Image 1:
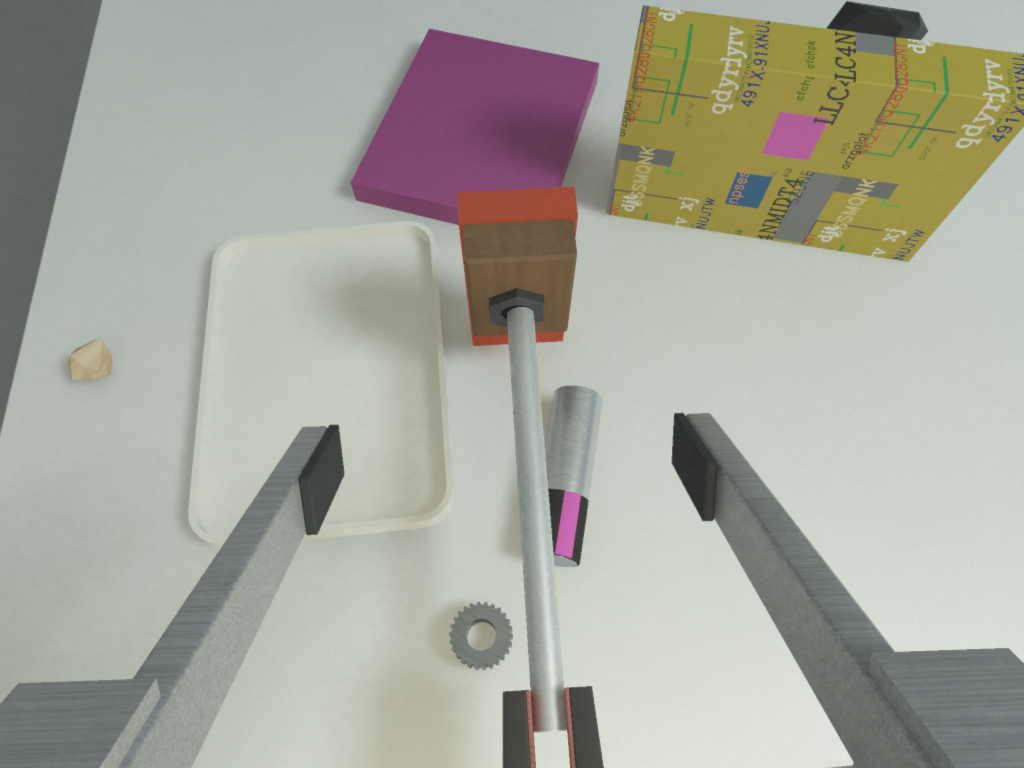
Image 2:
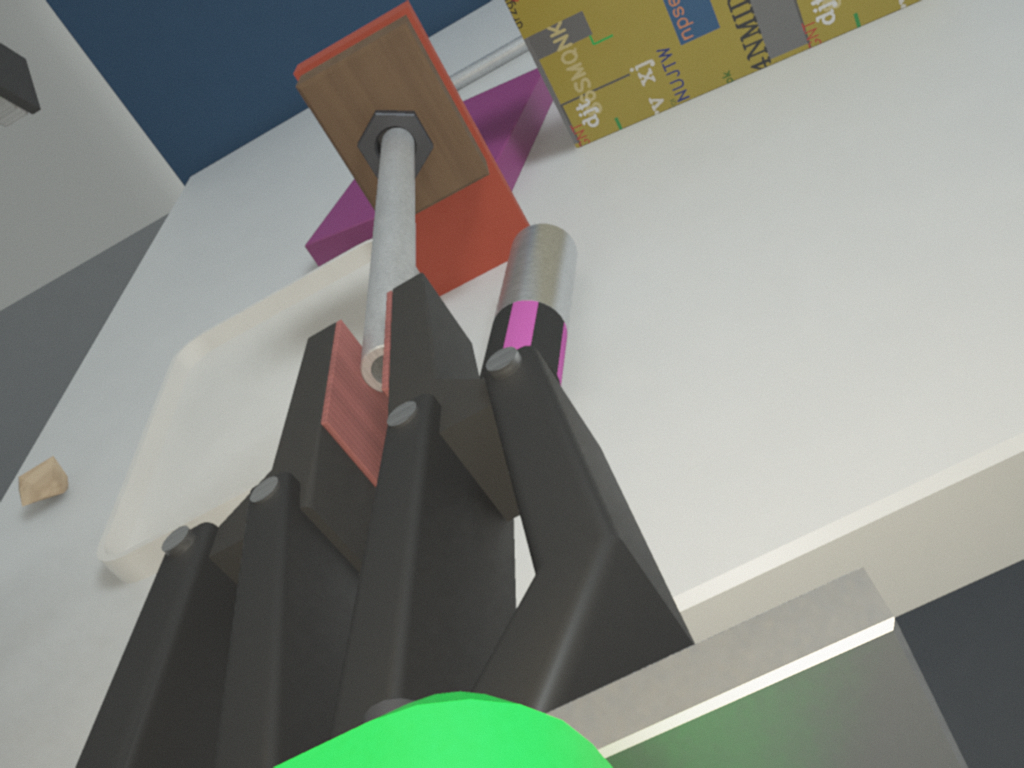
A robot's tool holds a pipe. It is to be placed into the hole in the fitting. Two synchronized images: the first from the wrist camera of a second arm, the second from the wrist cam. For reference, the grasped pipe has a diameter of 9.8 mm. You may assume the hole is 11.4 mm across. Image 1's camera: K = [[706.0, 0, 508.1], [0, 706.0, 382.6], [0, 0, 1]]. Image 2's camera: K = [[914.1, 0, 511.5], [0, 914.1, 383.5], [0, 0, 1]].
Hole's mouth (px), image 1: [517, 314]
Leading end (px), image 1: [520, 314]
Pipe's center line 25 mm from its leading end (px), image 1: [524, 374]
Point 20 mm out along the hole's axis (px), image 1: [520, 362]
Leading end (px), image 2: [398, 144]
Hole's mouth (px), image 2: [395, 147]
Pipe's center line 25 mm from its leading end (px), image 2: [397, 169]
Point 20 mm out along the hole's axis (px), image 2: [394, 167]
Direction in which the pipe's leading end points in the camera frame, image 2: [-0.09, -0.51, 0.85]
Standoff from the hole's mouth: 0.2 mm
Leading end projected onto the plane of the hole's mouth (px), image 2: [398, 143]
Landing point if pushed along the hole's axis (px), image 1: [520, 313]
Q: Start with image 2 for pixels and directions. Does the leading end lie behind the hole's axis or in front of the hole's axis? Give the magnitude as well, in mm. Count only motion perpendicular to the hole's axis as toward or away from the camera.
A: 1.1 mm in front
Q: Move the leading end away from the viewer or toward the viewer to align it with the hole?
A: Away
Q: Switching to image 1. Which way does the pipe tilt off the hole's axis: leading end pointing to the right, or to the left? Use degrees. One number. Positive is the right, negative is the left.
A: 0
